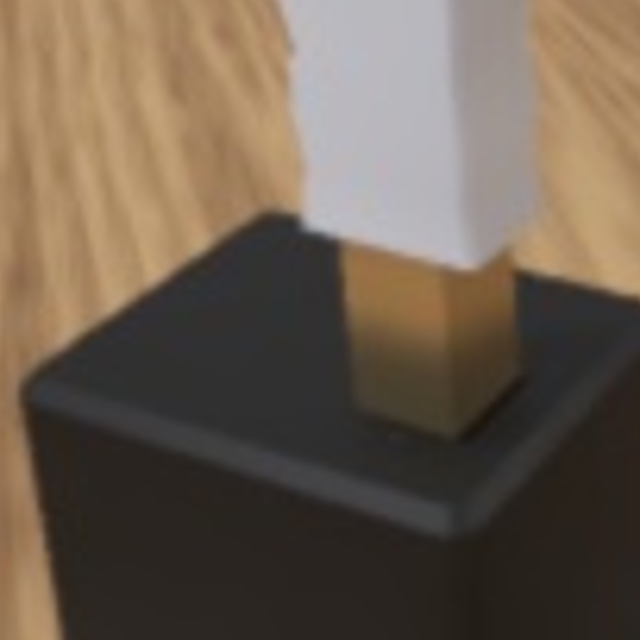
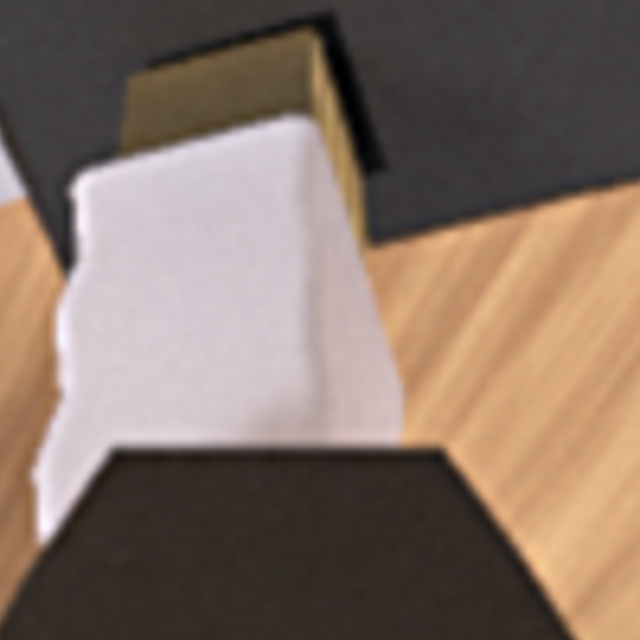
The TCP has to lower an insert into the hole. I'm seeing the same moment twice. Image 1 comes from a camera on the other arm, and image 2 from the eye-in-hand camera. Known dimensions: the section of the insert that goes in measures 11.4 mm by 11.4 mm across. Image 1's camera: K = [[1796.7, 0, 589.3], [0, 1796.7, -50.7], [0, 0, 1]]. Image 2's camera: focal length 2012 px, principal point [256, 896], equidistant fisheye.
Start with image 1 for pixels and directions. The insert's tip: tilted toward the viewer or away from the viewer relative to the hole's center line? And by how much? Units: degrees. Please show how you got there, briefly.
Tip at [439, 395]
30 mm back along its center line: [416, 115]
If it were straight, that would be at [416, 115]
The difference has a component of 0.0 px away from the viewer
At about 4.49 px/mm, that's 0.0 / 4.49 = 0.0 mm
Its rear end leans asin(0.0 / 30) = 0° that way
Answer: 0°
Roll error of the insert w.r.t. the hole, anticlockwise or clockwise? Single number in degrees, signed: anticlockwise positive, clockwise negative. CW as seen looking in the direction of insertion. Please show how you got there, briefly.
Across its tip, its midline runs from [394, 381] to [485, 409]
Matched to the hole, that would run from [393, 382] to [486, 409]
So it's rolled about 2° clockwise
Answer: -2
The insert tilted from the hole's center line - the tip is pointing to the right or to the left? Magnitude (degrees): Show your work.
Tip at [439, 395]
30 mm back along its center line: [416, 115]
If it were straight, that would be at [416, 115]
The difference has a component of 0.0 px to the left
At about 10.93 px/mm, that's 0.0 / 10.93 = 0.0 mm
Its rear end leans asin(0.0 / 30) = 0° that way
Answer: 0°
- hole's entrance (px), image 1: [448, 394]
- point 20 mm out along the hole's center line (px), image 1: [433, 212]
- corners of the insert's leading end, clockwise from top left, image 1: [361, 410], [425, 355], [515, 381], [454, 439]
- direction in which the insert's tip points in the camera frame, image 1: [0.04, 0.94, 0.33]
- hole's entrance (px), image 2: [269, 116]
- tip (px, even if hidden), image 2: [247, 127]
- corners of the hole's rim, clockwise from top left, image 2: [145, 63], [334, 8], [389, 170], [209, 219]
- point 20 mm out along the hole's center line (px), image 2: [271, 291]
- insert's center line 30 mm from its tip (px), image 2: [245, 413]
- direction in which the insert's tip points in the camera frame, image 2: [0.00, -0.77, 0.64]
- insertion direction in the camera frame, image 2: [0.00, -0.77, 0.64]
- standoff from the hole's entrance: 0.7 mm
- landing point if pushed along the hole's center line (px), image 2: [247, 121]
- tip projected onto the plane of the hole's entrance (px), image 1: [439, 401]
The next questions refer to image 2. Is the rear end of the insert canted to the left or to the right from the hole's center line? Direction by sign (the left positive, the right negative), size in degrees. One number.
0
